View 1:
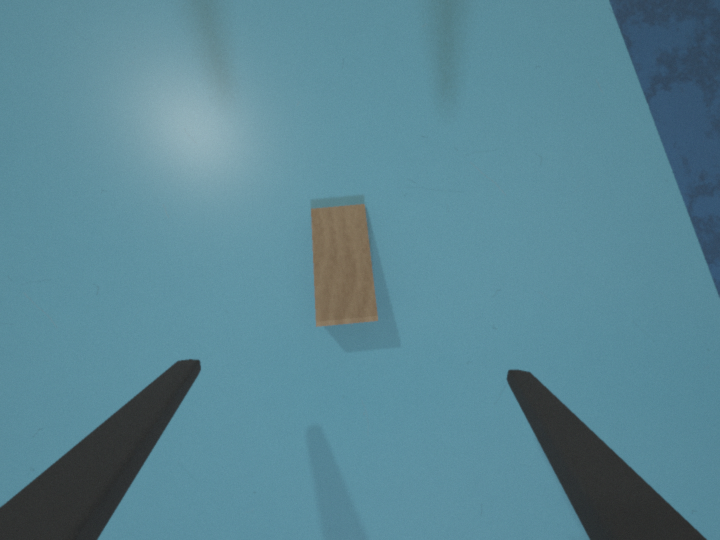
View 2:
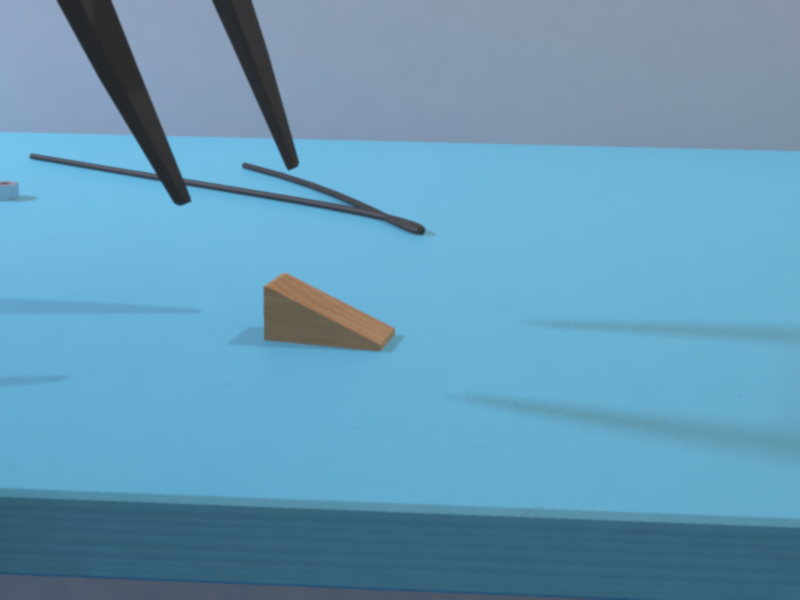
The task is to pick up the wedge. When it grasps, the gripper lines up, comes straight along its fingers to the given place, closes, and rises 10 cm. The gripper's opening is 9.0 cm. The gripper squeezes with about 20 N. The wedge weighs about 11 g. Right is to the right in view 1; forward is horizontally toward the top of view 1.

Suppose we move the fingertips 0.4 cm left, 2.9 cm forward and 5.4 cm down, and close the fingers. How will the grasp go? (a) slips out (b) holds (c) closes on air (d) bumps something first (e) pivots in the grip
b

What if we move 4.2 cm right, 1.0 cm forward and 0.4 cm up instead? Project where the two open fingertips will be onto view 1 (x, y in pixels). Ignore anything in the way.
(344, 329) and (657, 340)

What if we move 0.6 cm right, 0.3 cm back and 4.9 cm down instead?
(259, 356) and (479, 363)

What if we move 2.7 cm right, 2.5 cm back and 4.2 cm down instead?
(309, 415) and (540, 422)

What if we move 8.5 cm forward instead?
(209, 86) and (498, 96)

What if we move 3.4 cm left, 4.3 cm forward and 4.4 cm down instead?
(160, 243) and (382, 250)

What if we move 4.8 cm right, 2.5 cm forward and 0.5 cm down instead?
(364, 282) and (653, 291)

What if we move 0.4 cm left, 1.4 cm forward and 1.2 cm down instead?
(201, 315) and (478, 324)
